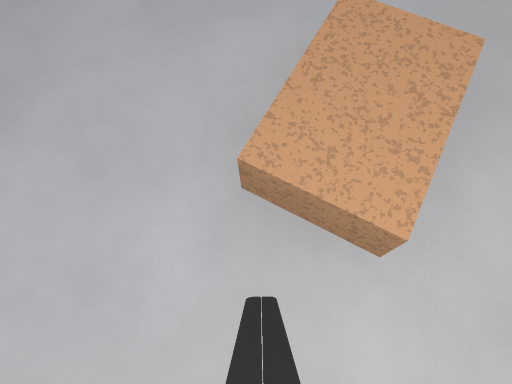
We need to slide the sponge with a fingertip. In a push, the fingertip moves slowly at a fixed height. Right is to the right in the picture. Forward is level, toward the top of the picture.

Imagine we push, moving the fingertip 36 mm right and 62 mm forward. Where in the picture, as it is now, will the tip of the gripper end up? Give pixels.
(349, 142)

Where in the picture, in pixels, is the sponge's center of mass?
(360, 114)

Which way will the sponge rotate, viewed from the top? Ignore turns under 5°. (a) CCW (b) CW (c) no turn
c

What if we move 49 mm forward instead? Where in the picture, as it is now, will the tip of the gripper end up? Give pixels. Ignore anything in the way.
(260, 172)

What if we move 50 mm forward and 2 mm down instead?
(260, 172)
